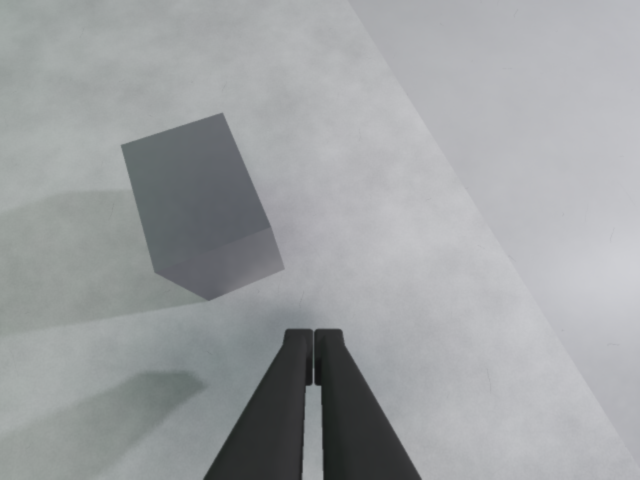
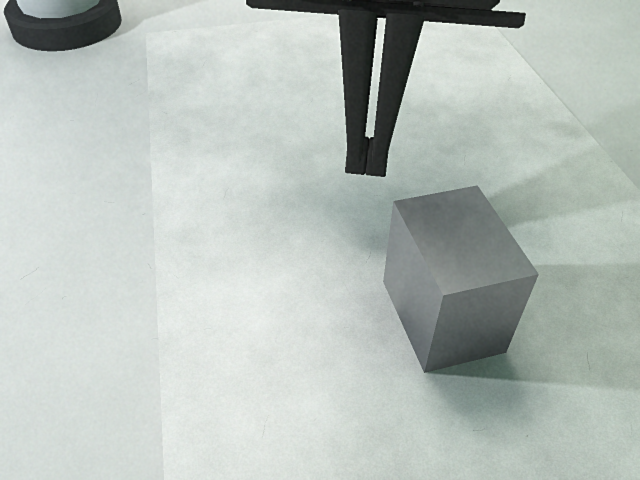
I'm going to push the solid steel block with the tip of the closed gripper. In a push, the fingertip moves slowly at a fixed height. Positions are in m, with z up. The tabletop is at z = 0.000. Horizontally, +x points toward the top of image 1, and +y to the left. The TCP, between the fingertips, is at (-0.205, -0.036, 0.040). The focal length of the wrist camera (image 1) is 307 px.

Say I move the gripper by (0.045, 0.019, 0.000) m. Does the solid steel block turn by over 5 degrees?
Yes

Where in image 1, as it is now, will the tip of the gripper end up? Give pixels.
(268, 228)

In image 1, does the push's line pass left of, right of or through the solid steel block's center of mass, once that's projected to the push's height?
Right of it
